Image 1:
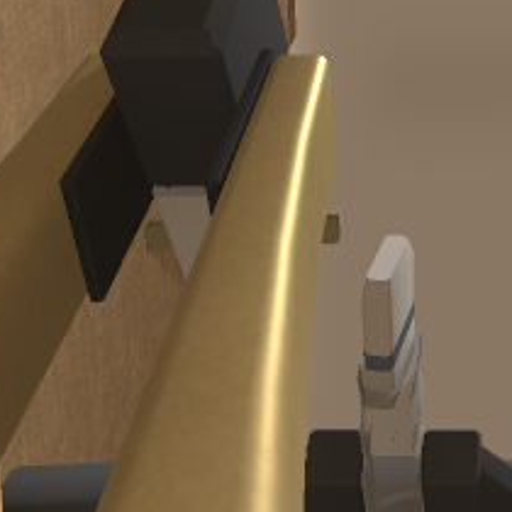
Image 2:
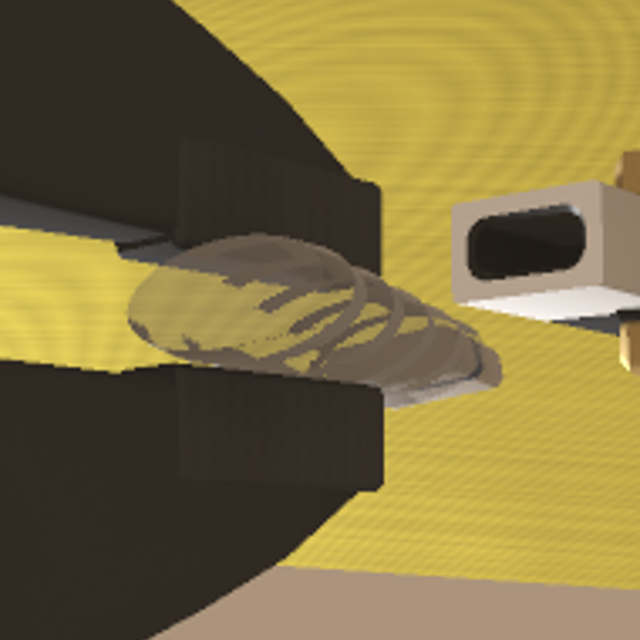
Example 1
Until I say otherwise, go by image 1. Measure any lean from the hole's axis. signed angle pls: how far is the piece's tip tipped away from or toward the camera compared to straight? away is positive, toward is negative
+21°

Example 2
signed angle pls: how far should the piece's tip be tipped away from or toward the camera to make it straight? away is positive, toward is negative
-21°

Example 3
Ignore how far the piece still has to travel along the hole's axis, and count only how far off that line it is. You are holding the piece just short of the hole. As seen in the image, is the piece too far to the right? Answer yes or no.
Yes

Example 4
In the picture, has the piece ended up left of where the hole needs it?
No

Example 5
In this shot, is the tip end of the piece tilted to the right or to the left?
It's tilted to the right.

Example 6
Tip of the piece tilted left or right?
Right
